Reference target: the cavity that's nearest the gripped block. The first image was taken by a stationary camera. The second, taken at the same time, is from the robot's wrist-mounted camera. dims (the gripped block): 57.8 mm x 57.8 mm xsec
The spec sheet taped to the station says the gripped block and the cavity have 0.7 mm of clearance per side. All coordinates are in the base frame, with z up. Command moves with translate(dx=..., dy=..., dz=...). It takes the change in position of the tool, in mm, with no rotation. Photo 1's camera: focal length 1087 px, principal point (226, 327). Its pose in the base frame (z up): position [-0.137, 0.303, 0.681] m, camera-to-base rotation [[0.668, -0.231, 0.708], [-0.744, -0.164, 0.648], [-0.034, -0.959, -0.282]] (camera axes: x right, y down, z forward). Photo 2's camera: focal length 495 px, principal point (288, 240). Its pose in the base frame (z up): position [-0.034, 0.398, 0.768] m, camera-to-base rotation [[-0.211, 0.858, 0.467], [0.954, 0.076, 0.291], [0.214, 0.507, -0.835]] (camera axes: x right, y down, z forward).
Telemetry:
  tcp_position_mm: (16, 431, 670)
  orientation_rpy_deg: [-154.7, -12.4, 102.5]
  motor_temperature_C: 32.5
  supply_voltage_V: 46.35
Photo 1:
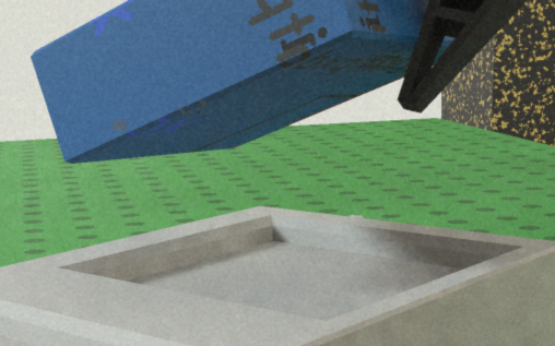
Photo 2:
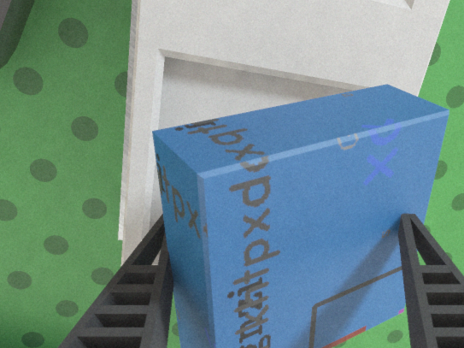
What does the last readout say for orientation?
[-154.7, -12.4, 102.5]
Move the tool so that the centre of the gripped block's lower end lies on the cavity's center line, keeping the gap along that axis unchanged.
translate(dx=2, dy=0, dz=0)
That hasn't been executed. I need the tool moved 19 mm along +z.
translate(dx=0, dy=0, dz=19)
